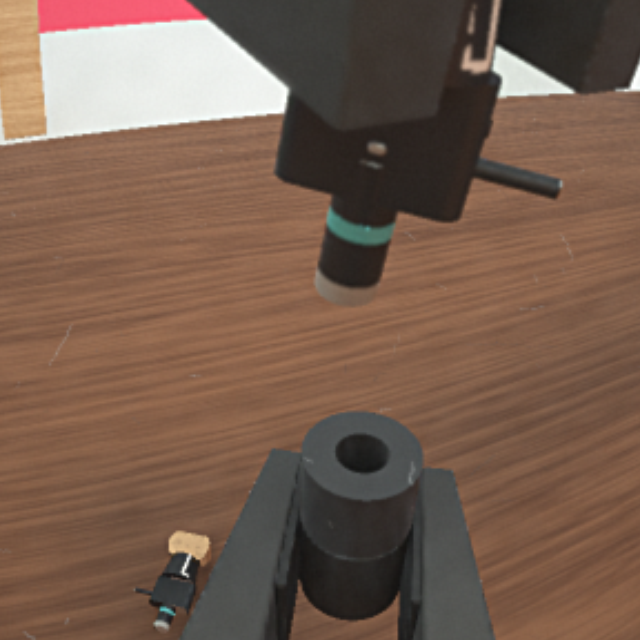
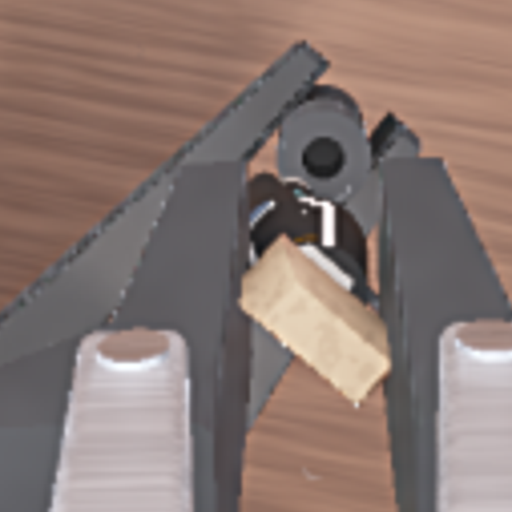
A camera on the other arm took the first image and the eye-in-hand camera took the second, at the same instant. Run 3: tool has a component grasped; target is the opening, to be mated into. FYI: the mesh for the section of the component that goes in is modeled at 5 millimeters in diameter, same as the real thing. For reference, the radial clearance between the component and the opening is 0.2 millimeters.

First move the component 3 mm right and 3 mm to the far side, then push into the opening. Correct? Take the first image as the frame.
No. Tilt the component's rear end 7° left, pivoting on its tip. Then make that move, and push it straight in.
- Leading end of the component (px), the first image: (345, 288)
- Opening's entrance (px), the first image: (362, 453)
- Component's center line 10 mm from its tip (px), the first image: (372, 174)
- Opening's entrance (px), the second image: (323, 158)
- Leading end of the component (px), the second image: (290, 198)
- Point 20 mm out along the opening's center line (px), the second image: (325, 193)
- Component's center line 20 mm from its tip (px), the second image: (306, 261)
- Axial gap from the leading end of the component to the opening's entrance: 21 mm
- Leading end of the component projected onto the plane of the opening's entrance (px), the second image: (293, 161)
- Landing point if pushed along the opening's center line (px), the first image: (332, 469)
